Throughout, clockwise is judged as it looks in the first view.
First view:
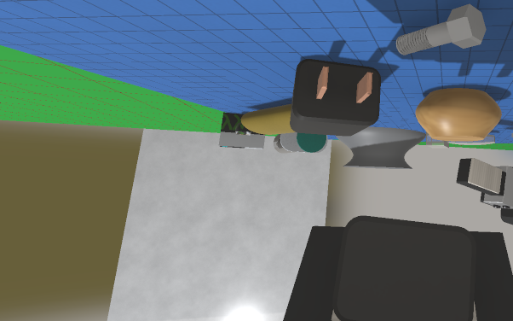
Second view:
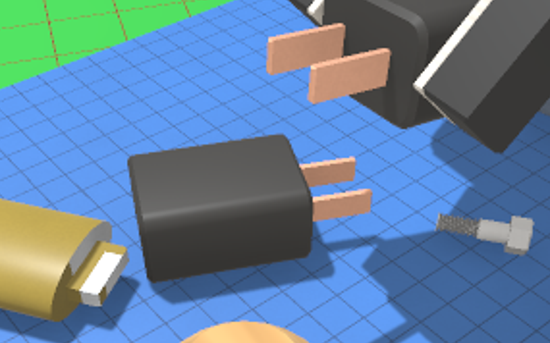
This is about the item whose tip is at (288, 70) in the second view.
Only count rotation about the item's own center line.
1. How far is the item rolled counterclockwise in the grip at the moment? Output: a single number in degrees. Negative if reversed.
-4
